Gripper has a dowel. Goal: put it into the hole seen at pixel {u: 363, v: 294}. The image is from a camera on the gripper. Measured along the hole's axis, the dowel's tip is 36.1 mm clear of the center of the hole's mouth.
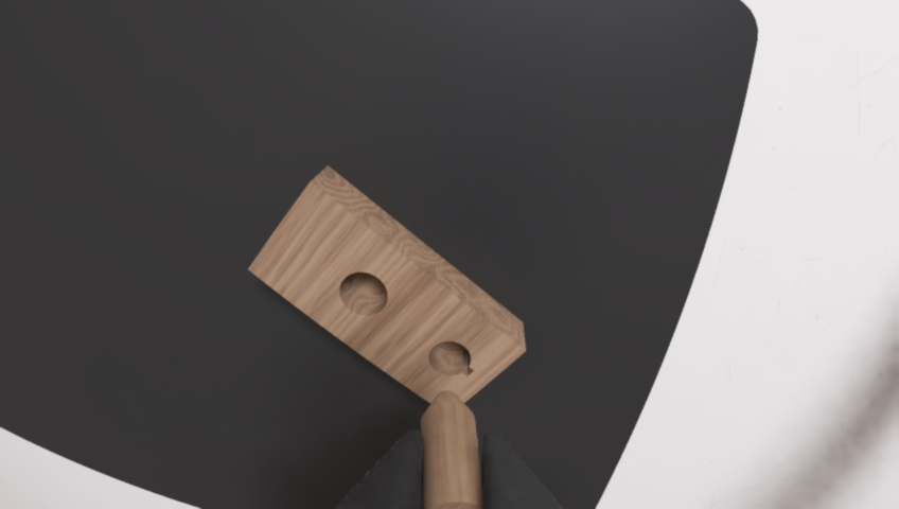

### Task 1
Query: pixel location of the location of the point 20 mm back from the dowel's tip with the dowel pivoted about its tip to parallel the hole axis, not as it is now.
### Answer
(440, 452)
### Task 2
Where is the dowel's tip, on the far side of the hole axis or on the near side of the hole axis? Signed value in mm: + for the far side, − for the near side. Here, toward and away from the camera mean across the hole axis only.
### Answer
2
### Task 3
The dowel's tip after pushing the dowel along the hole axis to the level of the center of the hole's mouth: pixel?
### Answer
(454, 324)
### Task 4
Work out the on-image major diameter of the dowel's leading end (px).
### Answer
20
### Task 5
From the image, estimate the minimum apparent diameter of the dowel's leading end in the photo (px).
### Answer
13
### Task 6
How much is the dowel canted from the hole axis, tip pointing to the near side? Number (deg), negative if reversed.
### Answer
6
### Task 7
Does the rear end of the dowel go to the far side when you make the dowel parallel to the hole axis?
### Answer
no
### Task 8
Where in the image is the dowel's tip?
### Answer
(446, 397)
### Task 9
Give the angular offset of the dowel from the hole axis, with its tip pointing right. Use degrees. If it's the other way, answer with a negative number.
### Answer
-9
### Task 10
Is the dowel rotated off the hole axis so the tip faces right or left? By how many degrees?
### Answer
9 degrees left
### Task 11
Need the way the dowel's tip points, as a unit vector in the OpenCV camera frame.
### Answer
[-0.06, -0.54, 0.84]
